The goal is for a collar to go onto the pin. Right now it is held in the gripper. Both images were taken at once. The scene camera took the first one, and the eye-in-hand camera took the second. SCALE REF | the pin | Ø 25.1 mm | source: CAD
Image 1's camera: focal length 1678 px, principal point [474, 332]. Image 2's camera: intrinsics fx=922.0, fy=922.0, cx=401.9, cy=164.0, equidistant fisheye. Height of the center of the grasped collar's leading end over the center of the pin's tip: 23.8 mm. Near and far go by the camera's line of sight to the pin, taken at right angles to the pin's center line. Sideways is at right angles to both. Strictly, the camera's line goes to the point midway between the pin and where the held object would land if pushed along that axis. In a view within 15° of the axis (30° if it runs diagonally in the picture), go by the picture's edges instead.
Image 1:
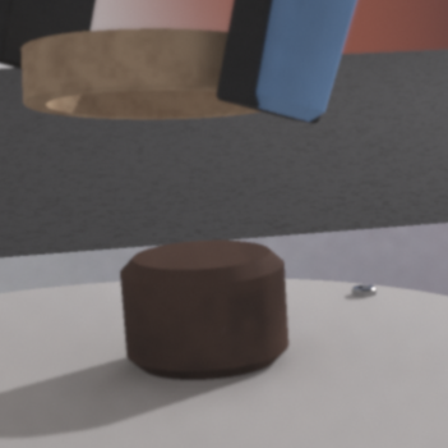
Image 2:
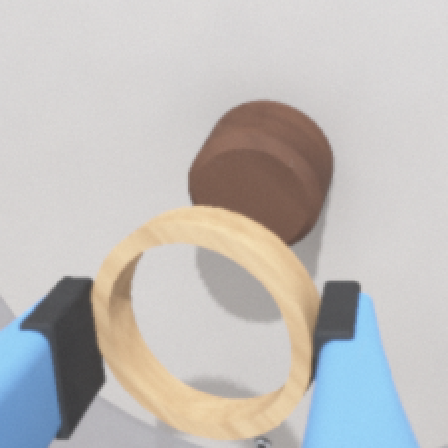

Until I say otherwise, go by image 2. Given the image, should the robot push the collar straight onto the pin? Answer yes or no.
No. Tilt the collar's tail end 11.3° right and 8.4° farther from the camera, pivoting on its leading end. Move the collar 2.7 mm left and 7.1 mm closer to the camera. Then guide it straight on.
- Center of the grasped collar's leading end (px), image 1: [157, 104]
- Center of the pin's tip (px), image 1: [201, 254]
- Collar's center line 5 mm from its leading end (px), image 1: [155, 70]
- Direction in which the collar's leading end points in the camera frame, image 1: [0.03, 1.00, 0.01]
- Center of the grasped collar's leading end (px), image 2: [216, 315]
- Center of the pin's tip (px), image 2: [251, 199]
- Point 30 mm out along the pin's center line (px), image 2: [203, 303]
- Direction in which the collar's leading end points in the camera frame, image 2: [0.22, -0.29, 0.93]
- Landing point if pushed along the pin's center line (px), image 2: [251, 234]
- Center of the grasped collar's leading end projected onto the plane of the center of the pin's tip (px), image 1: [168, 264]
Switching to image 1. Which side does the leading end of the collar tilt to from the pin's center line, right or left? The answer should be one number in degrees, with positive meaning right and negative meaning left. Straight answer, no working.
-2.1
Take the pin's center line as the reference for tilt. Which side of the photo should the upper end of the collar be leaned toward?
The left.
